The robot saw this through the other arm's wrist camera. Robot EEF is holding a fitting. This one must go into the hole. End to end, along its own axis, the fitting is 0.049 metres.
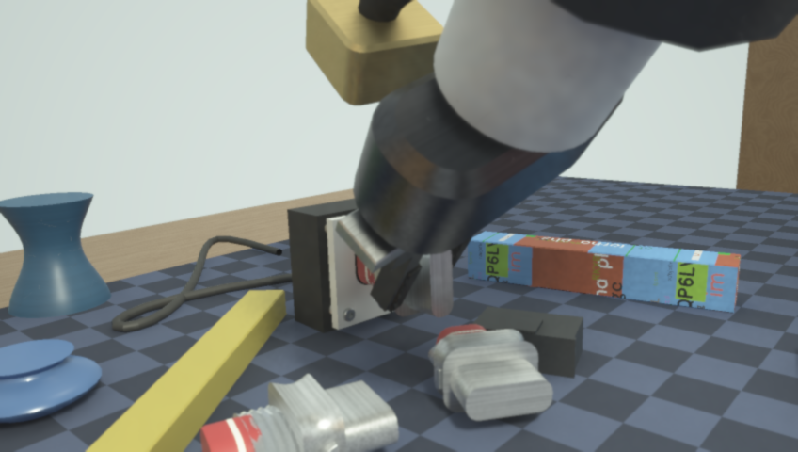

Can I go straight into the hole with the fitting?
No. Swing the fitting's rear end 5.2° further from the camera, pivoting on its leading end. Then slide it straight in.
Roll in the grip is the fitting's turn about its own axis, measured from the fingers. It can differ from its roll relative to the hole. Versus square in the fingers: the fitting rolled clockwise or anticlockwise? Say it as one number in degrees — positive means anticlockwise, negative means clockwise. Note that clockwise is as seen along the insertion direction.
-18.9
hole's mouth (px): [367, 260]
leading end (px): [368, 261]
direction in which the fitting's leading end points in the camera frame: [-0.61, -0.12, 0.78]
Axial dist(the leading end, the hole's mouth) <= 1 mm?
yes
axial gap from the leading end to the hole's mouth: 0.8 mm
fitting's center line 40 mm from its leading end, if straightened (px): [432, 279]
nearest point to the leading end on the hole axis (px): [368, 261]
